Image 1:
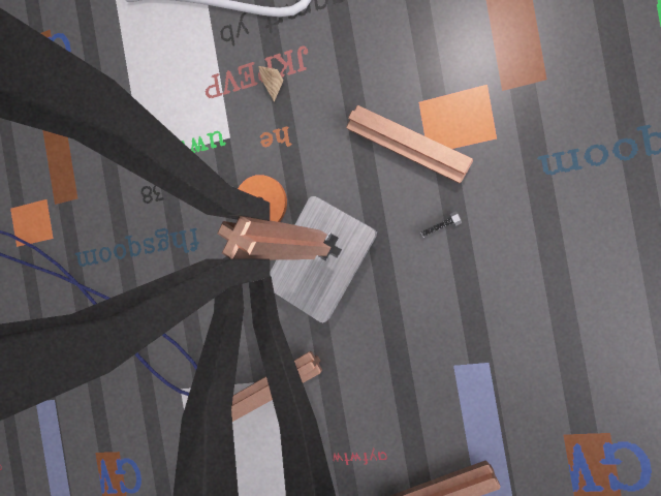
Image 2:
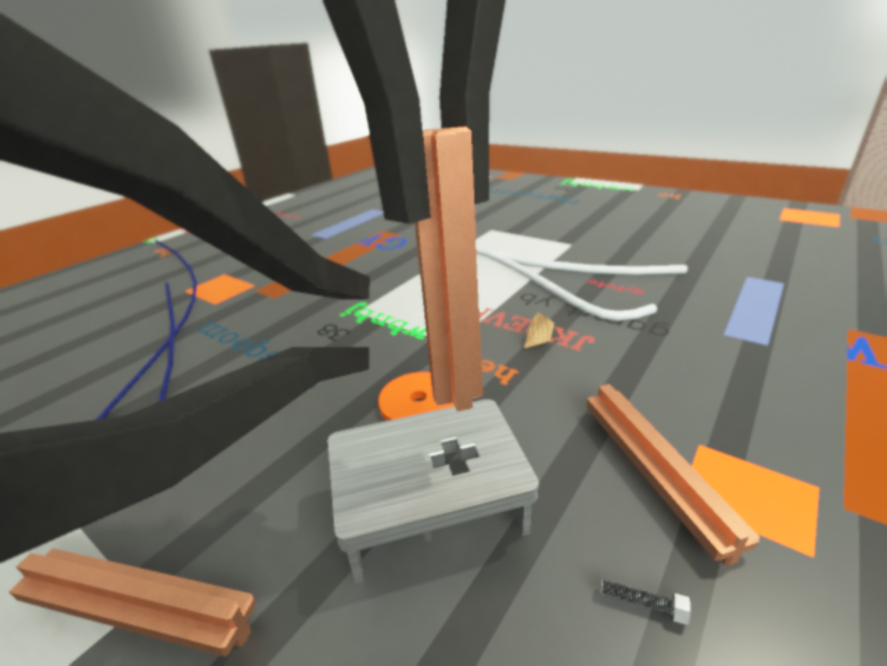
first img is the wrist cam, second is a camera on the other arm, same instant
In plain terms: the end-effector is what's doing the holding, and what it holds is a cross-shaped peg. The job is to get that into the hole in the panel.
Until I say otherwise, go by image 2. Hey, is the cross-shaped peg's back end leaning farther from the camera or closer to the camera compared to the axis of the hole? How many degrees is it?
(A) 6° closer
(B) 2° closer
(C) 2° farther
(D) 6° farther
D

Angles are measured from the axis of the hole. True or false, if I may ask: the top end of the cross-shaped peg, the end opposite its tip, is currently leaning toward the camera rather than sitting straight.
False

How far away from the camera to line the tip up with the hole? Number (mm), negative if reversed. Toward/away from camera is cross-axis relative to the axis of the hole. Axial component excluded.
-1

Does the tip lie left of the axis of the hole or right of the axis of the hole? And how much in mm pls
right, 3 mm

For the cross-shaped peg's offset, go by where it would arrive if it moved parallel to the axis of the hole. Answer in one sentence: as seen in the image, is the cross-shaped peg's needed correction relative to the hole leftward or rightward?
Its needed correction is leftward.

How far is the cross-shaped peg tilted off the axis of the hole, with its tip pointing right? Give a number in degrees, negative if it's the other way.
1

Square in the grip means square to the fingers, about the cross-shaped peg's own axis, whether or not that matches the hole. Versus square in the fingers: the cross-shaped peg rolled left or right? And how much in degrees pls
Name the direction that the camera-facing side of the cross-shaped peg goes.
left, 29°
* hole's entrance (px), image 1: x=327, y=247
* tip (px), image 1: x=317, y=244
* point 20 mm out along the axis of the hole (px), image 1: x=319, y=248
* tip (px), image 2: x=457, y=398
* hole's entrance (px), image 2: x=454, y=455
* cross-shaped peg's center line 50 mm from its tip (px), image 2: x=447, y=262
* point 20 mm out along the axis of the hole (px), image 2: x=451, y=416
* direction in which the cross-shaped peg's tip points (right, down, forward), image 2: [0.08, 0.89, 0.44]
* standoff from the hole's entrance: 27 mm
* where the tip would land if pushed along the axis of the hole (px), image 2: x=461, y=454
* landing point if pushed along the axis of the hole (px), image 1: x=329, y=243

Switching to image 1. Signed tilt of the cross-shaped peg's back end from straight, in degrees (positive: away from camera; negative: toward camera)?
+4°
